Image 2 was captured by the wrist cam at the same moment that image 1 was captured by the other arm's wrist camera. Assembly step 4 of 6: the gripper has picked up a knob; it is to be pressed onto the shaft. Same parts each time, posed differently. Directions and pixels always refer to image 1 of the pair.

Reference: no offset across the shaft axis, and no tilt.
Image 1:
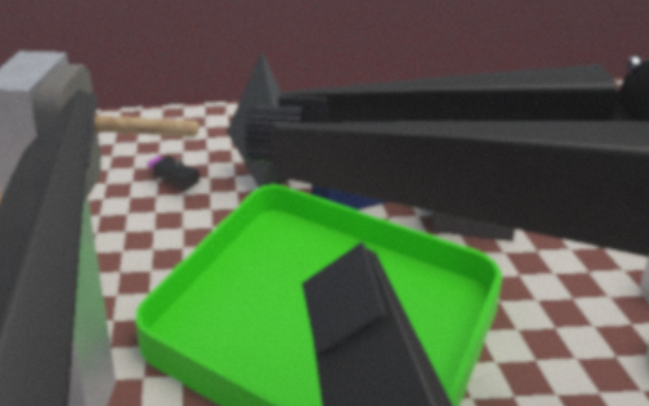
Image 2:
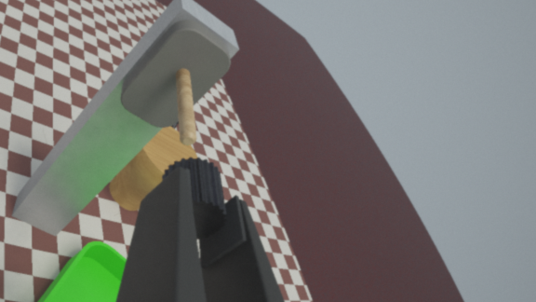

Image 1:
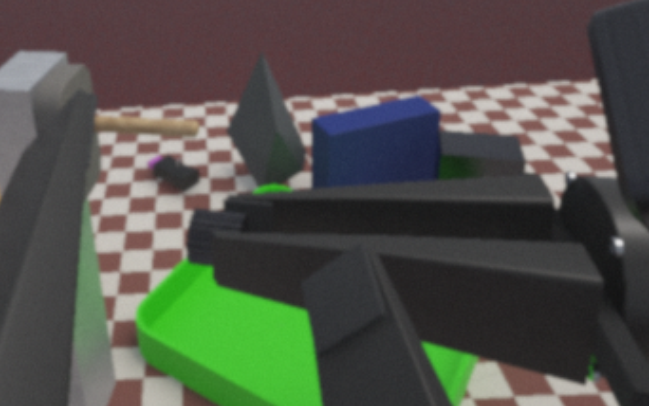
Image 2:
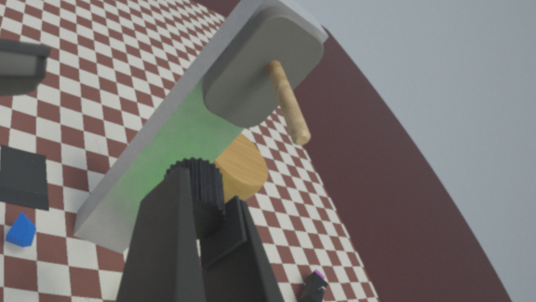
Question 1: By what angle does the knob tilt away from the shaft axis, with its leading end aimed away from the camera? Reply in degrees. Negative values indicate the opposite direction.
2
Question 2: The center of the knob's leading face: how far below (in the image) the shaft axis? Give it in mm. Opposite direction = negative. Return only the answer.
33.7
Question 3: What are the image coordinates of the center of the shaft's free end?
(198, 129)
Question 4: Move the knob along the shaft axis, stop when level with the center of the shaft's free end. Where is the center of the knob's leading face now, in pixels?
(191, 235)
